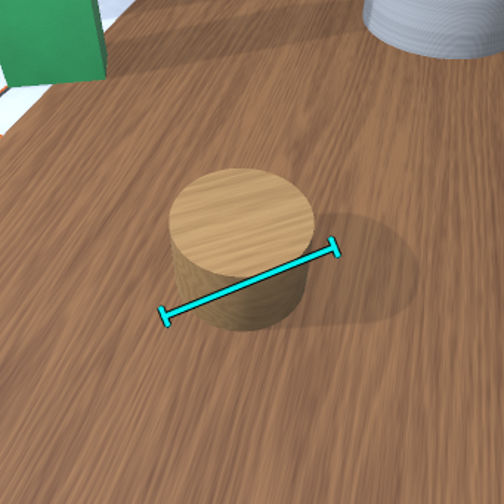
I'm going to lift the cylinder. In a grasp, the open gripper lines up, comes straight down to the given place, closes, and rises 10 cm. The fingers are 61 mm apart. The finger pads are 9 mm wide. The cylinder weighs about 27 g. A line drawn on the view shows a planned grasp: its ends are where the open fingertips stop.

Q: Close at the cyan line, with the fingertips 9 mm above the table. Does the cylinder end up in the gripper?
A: Yes.
